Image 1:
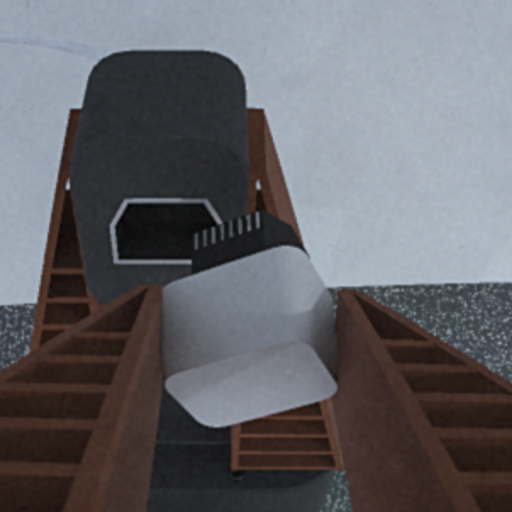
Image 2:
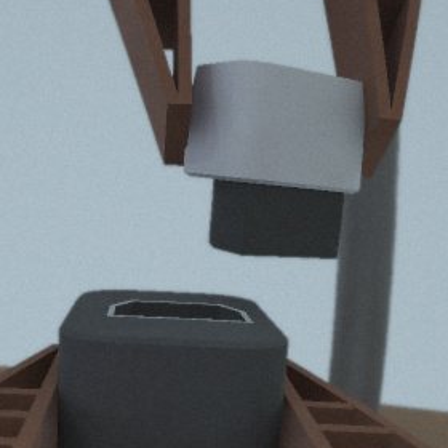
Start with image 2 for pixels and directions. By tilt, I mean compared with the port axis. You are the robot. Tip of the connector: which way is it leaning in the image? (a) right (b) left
b
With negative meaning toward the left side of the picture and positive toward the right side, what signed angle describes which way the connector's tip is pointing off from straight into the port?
-2°
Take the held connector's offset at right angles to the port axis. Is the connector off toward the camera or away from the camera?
away from the camera
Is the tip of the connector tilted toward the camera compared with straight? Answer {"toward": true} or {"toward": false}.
{"toward": false}
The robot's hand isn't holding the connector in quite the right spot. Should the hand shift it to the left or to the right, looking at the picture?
It should shift it to the left.
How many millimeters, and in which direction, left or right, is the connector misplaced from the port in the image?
12.7 mm, right
